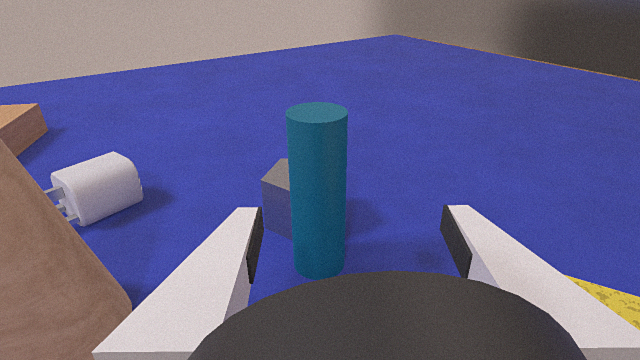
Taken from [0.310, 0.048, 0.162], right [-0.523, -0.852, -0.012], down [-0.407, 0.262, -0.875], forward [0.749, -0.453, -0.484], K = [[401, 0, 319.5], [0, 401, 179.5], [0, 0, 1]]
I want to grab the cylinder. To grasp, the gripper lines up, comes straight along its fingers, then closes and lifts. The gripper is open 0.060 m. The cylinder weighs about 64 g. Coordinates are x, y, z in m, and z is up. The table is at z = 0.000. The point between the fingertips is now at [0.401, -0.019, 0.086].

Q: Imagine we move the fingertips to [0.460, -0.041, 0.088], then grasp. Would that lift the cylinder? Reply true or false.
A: false

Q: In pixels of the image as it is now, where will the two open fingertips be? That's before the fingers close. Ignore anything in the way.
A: [252, 139] and [380, 137]

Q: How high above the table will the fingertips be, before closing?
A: 0.088 m
